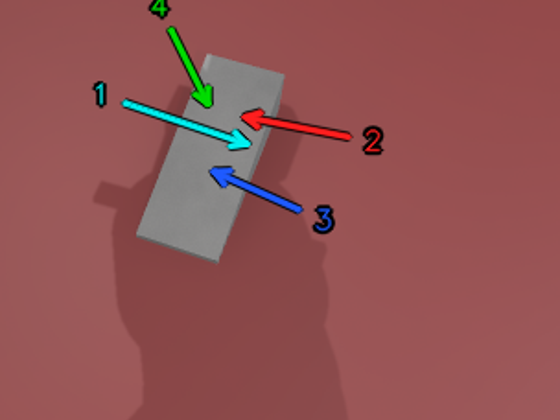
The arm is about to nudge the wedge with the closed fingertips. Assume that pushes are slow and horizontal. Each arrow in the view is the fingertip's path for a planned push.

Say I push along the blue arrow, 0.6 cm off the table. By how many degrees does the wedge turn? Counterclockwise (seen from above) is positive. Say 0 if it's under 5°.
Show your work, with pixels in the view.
The push goes from (298, 209) to (213, 171).
In the view, it goes mostly left.
The center of mass is at (220, 139).
The push's line passes below the center of mass.
Pushing left, below the center of mass, turns it clockwise.
Answer: -19
